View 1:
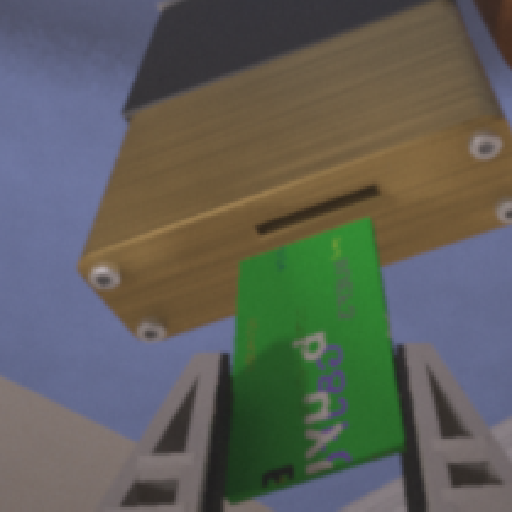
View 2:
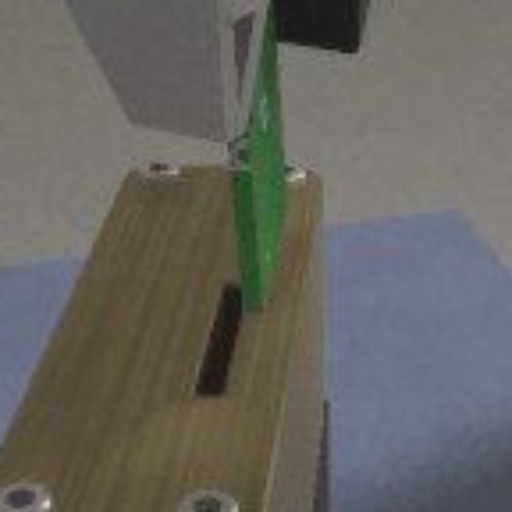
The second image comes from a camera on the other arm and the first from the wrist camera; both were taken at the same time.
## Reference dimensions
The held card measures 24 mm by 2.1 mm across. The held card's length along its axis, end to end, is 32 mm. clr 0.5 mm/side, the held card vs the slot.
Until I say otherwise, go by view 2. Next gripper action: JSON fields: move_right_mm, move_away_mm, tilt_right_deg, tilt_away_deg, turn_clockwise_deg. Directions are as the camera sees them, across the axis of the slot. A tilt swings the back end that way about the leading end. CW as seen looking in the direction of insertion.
{"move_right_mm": -5.5, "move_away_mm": 0.9, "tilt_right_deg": 2, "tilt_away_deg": 1, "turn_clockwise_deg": -1}
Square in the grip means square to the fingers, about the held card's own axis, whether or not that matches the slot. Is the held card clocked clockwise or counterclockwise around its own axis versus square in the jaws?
Counterclockwise
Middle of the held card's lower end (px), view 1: (306, 241)
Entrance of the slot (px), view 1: (316, 213)
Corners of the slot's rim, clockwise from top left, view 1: (253, 228), (374, 186), (380, 197), (260, 238)
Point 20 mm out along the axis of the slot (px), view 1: (319, 317)
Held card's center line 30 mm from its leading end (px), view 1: (315, 455)
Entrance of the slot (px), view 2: (222, 335)
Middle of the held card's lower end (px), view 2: (266, 258)
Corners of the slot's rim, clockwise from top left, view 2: (222, 283), (248, 283), (221, 394), (192, 393)
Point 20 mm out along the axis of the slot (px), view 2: (213, 176)
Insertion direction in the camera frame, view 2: [0.02, 0.82, 0.58]
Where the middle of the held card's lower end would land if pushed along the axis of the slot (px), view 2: (269, 336)
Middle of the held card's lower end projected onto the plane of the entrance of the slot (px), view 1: (305, 193)
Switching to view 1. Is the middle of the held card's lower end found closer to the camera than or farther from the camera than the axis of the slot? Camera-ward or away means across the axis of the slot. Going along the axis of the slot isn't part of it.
Closer
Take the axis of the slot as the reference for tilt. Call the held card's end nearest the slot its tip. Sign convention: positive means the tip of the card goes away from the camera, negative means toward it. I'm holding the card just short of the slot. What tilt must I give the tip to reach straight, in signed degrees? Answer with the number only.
2
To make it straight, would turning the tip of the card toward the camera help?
No
